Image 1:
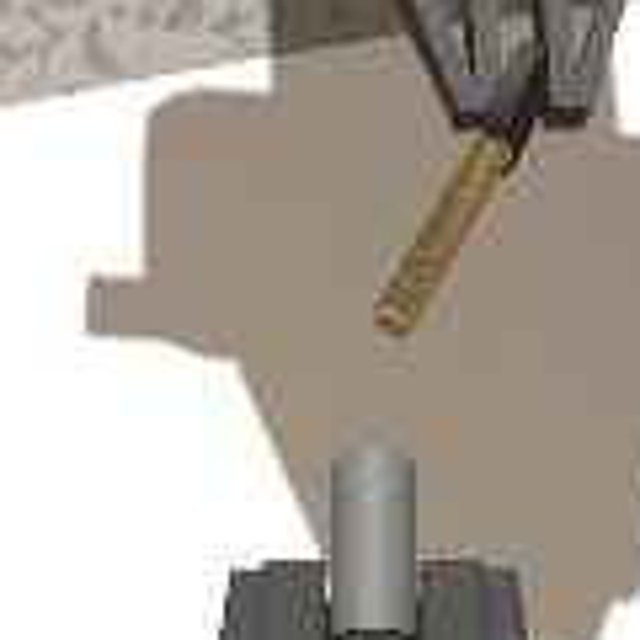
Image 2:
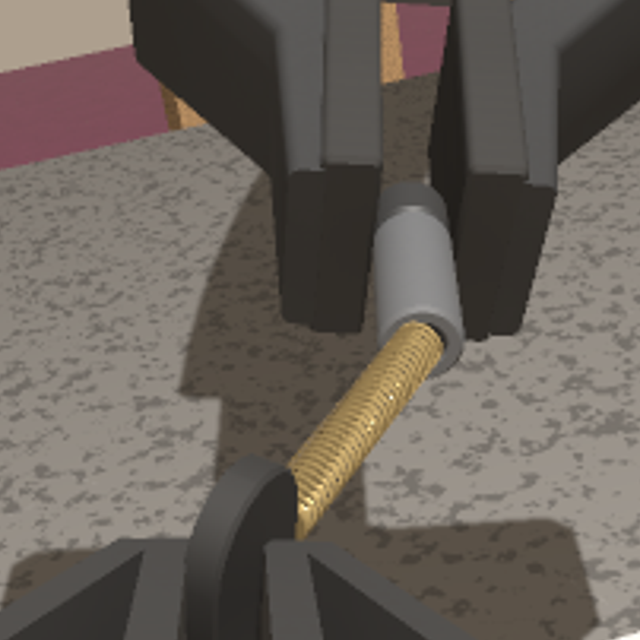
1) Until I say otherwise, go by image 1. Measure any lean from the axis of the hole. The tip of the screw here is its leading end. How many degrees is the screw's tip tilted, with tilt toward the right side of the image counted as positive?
-27°
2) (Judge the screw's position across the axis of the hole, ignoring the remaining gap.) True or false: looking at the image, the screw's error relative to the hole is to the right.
True
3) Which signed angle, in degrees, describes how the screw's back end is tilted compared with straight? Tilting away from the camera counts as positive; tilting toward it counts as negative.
+3°
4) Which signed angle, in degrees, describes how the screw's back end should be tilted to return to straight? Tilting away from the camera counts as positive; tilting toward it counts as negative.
-3°
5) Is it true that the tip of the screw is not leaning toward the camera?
No
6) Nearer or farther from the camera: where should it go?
farther
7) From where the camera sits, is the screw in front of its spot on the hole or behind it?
in front
